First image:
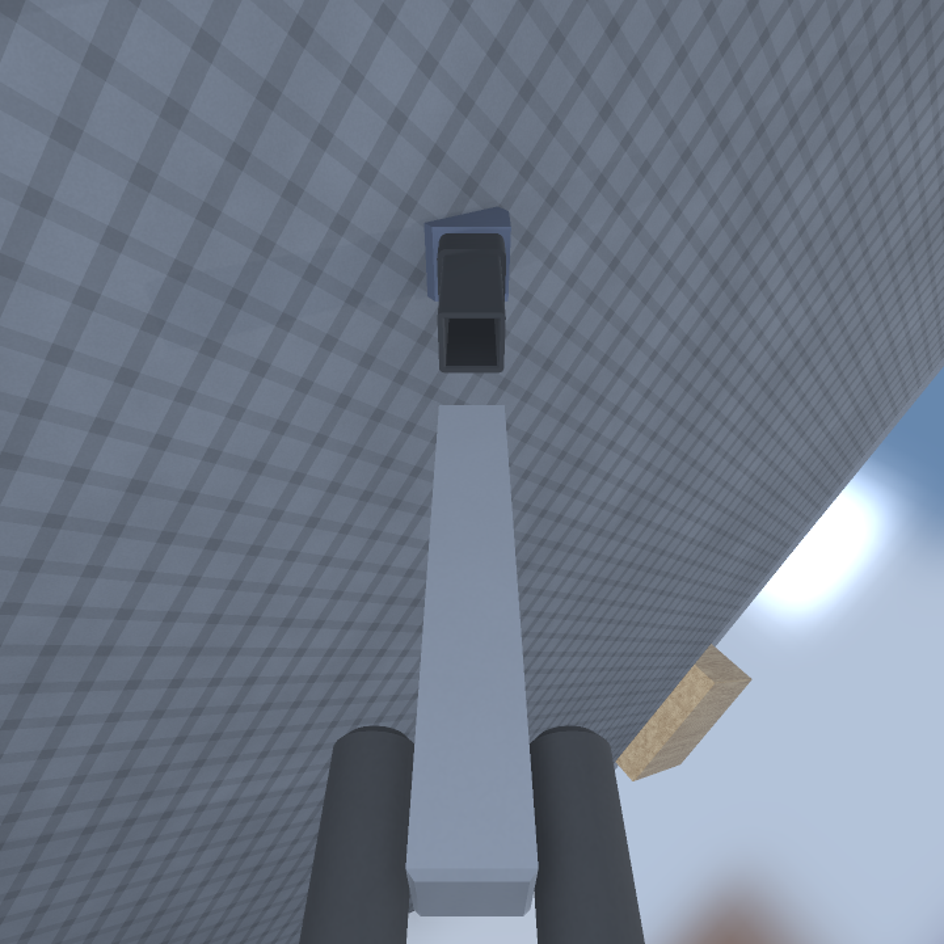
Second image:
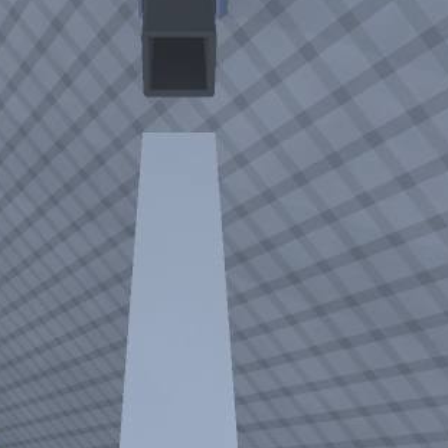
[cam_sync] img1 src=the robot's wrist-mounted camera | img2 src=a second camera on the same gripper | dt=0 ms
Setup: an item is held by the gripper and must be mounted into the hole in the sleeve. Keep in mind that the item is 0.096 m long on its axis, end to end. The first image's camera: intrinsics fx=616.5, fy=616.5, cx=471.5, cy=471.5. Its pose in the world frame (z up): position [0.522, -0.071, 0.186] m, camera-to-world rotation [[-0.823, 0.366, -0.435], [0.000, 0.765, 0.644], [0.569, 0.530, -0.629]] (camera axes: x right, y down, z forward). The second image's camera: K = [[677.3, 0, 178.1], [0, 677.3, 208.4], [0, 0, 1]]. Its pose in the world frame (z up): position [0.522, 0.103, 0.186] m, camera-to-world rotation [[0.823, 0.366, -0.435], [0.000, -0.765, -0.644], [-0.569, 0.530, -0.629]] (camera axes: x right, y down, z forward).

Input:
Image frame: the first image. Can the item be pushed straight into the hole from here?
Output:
Yes. It's lined up and straight, so guide it straight in.
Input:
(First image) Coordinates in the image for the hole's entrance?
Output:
(471, 343)
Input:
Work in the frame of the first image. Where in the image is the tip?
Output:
(471, 429)
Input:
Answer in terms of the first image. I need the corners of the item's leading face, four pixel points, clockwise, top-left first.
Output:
(443, 406), (500, 406), (498, 450), (445, 450)
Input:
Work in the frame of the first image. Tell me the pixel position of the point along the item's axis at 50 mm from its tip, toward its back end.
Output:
(471, 594)
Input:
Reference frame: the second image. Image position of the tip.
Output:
(178, 158)
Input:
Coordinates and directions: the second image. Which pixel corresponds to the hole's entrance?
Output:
(179, 65)
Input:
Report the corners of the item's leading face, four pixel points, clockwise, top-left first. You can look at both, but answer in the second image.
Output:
(147, 133), (210, 133), (208, 182), (149, 182)
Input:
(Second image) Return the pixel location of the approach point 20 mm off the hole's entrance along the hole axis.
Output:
(179, 105)
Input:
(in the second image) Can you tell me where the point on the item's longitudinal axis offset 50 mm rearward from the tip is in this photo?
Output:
(178, 341)
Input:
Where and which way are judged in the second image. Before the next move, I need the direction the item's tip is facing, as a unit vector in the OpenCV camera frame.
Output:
[0.00, -0.64, 0.76]
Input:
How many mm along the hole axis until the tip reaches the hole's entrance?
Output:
42 mm
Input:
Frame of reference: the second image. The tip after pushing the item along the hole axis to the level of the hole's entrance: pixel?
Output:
(178, 65)
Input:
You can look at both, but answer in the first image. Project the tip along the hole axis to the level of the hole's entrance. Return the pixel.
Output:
(471, 343)
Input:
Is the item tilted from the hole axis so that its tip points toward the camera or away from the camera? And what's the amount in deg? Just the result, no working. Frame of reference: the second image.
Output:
0°
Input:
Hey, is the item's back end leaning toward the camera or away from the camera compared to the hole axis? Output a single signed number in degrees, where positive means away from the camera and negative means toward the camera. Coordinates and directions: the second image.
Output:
0
